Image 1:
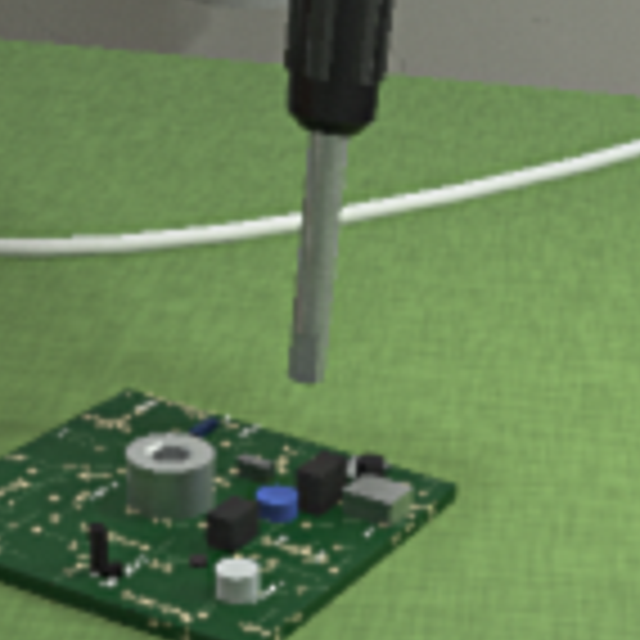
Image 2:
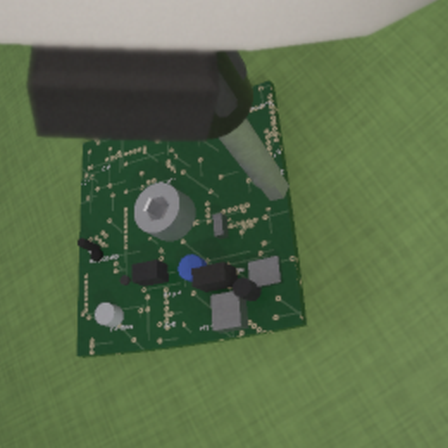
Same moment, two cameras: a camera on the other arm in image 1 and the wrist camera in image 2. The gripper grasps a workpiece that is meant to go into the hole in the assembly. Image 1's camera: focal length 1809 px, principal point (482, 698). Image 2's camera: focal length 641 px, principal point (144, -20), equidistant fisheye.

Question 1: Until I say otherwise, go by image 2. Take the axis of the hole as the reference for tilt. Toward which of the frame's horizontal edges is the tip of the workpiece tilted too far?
Toward the bottom edge
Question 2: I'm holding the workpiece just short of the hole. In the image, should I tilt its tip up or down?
Up
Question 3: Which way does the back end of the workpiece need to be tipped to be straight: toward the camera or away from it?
The back end needs to be tipped away from the camera.
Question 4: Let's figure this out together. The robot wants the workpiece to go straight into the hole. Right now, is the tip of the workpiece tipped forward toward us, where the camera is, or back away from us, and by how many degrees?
Back away from us, 5.8 degrees.
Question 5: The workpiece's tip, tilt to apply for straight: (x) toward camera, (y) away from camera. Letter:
x
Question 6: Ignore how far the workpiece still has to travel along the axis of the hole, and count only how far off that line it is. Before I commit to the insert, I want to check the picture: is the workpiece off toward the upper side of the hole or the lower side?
It's off toward the upper side in the picture.
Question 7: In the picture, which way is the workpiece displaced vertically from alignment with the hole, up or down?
Up
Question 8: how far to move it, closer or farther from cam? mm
farther, 32 mm
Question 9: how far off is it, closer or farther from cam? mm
closer, 32 mm
